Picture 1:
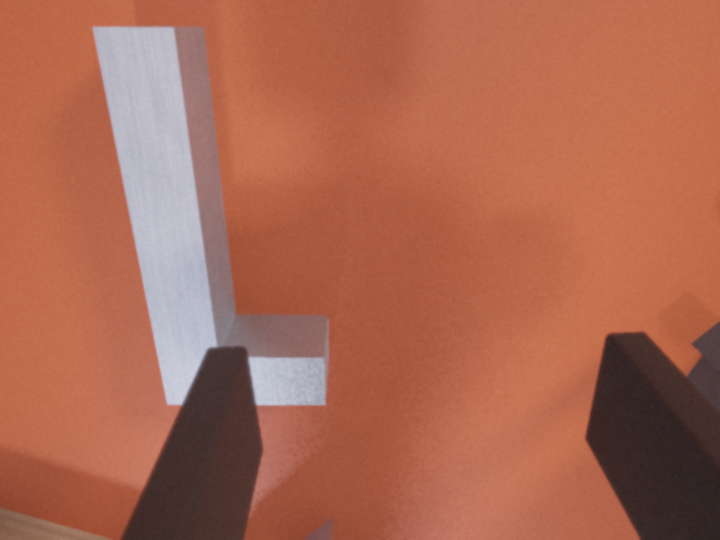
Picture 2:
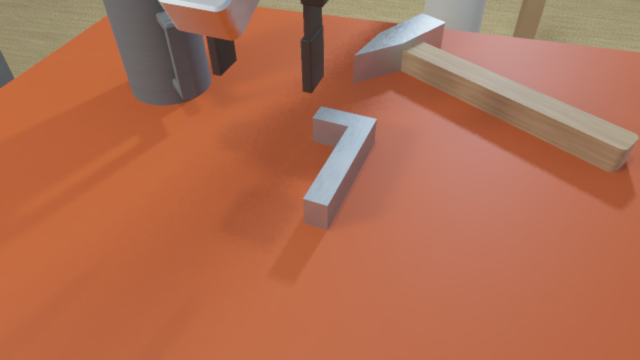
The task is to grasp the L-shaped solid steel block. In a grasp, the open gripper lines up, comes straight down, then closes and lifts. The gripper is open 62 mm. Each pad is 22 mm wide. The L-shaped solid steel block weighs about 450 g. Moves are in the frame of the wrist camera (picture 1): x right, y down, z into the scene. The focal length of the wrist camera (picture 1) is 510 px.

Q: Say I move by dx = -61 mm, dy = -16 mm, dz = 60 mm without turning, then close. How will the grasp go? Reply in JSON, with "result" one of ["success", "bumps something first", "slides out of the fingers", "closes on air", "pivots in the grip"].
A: {"result": "success"}

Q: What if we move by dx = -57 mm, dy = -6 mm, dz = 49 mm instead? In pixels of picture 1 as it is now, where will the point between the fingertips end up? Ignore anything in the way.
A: (199, 329)

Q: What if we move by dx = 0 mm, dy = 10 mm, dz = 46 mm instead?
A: (402, 388)

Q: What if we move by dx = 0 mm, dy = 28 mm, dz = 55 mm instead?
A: (400, 445)

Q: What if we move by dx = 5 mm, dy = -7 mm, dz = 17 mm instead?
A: (436, 342)

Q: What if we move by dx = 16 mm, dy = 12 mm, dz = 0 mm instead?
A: (512, 462)
